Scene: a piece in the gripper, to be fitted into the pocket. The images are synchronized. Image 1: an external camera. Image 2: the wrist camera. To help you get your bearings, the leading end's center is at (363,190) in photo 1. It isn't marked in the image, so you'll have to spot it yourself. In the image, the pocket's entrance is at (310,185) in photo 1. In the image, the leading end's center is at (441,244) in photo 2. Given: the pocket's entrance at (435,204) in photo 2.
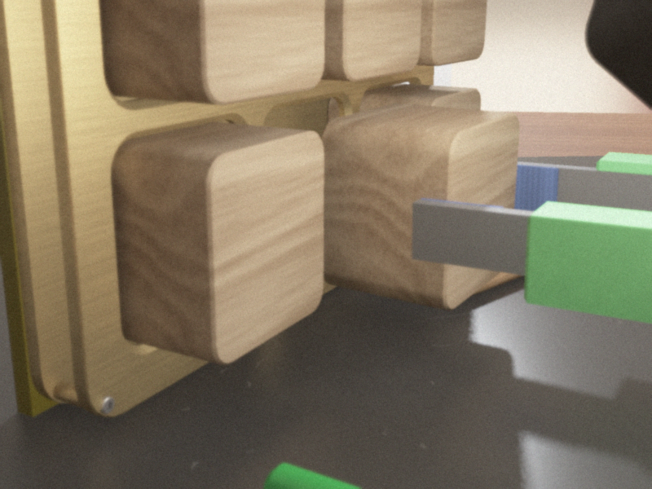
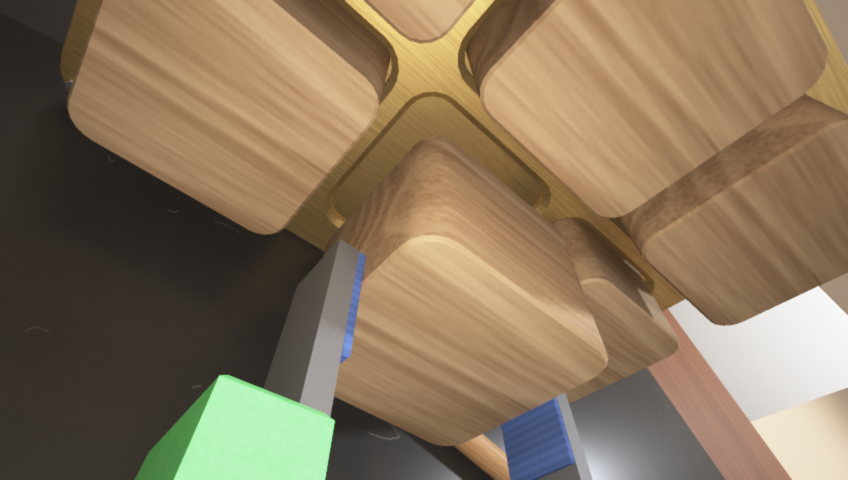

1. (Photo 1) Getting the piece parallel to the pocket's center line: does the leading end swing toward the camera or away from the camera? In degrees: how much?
Toward, 3°

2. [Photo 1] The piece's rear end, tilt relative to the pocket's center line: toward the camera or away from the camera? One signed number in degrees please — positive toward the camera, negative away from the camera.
3

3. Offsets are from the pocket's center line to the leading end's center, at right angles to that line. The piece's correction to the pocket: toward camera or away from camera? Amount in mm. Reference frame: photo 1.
Toward camera, 1.9 mm.

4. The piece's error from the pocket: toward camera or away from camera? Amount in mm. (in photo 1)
Away from camera, 1.9 mm.

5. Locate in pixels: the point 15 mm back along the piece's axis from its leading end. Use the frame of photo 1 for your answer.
(404,196)

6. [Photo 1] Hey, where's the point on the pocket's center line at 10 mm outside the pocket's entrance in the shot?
(336,188)

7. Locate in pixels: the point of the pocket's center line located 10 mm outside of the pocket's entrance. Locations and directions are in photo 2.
(436,222)

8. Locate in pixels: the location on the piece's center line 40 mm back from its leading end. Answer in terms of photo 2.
(440,356)

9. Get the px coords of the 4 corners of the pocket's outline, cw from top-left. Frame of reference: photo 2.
(429,86), (554,198), (440,287), (320,210)

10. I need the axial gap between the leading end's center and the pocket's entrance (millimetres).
19.1 mm

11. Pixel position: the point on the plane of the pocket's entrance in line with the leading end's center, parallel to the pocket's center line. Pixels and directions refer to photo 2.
(440,208)

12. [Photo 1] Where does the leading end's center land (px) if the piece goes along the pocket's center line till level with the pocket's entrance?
(313,184)

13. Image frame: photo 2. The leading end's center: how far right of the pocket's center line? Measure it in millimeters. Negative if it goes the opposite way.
1.4

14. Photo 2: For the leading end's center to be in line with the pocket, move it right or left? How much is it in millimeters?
Left, 1.4 mm
